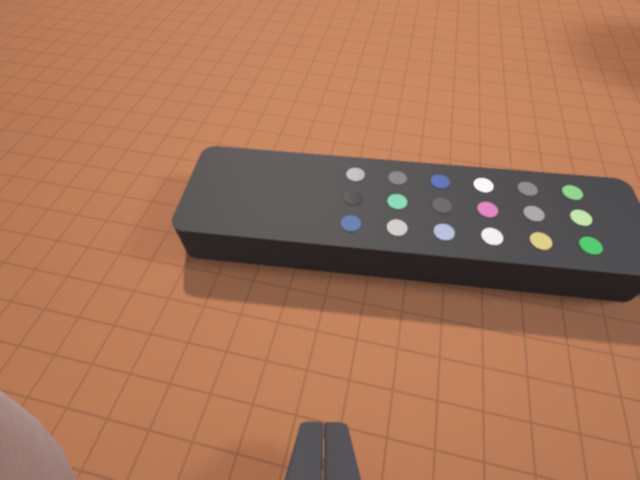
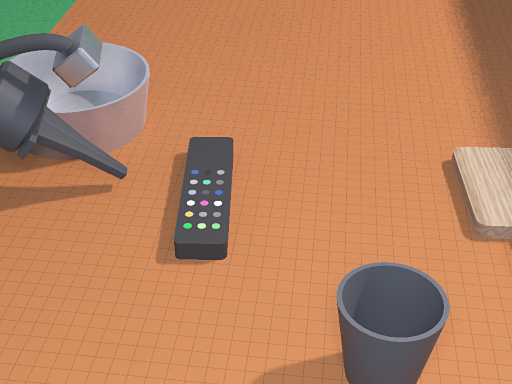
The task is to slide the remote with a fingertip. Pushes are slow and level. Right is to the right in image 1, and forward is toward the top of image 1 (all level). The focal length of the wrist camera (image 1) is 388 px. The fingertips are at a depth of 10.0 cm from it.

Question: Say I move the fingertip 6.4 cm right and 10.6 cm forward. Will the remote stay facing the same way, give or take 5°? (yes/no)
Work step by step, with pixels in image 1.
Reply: The push goes from [323, 433] to [475, 153].
In image 1, it goes mostly up.
The center of mass is at [404, 218]. Projected to the push's height, it's at [406, 209].
The push's line passes right of the center of mass.
Pushing up, right of the center of mass, turns it counterclockwise.
Answer: no
